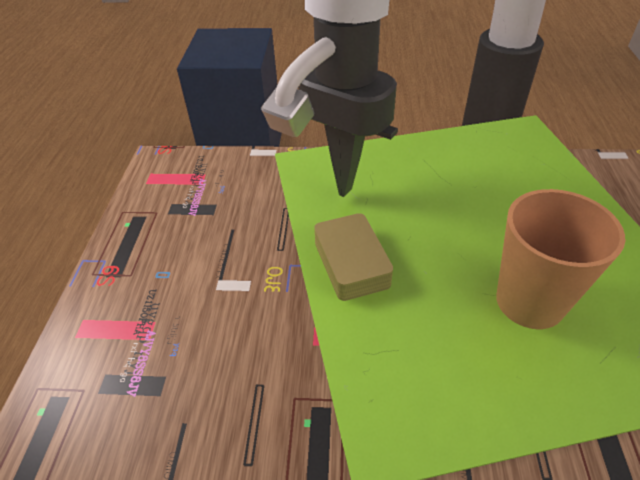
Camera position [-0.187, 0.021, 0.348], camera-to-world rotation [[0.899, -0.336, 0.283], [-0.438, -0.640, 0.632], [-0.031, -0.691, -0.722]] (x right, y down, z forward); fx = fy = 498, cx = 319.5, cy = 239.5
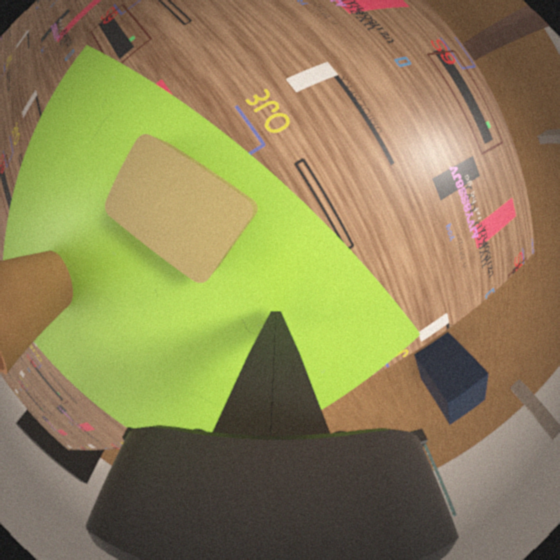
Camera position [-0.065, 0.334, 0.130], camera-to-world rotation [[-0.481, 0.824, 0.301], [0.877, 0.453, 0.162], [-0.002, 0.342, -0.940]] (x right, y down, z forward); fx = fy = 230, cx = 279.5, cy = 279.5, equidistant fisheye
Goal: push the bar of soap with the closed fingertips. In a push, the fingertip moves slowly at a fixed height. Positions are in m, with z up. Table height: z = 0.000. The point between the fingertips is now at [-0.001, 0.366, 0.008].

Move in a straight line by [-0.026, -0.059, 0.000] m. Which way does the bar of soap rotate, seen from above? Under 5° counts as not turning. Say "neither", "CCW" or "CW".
neither
